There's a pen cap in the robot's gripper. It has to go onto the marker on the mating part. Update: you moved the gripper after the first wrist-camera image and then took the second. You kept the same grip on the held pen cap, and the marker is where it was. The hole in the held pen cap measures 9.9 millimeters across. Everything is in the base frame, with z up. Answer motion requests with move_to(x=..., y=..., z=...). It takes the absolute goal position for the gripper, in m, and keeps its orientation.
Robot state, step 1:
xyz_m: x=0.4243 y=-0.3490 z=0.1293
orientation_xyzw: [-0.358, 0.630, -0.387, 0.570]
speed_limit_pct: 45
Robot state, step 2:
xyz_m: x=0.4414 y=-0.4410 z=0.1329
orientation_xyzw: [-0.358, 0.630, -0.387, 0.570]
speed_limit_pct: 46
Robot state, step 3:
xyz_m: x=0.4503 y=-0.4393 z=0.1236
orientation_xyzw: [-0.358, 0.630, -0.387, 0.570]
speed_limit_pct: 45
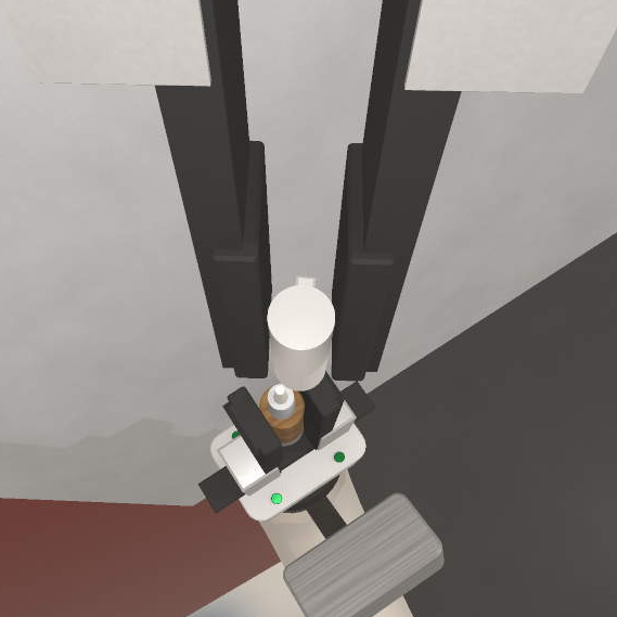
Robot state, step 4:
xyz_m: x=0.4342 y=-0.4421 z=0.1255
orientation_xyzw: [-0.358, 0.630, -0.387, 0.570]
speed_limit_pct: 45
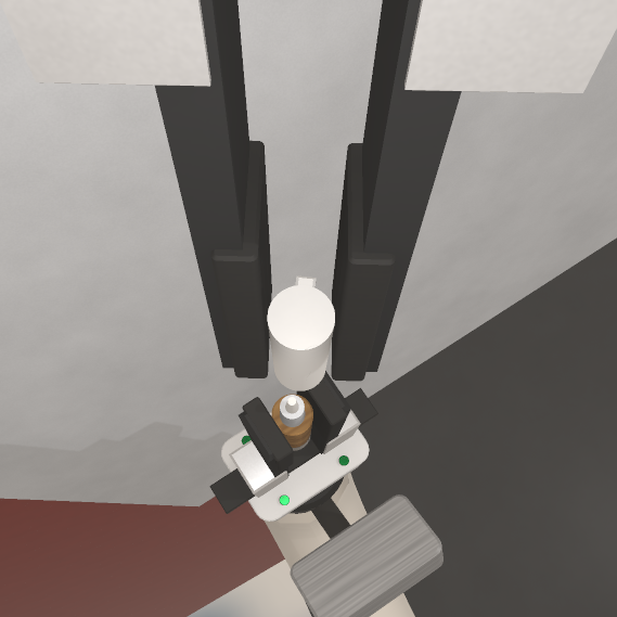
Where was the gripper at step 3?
x=0.4503 y=-0.4393 z=0.1236
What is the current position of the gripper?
x=0.4342 y=-0.4421 z=0.1255
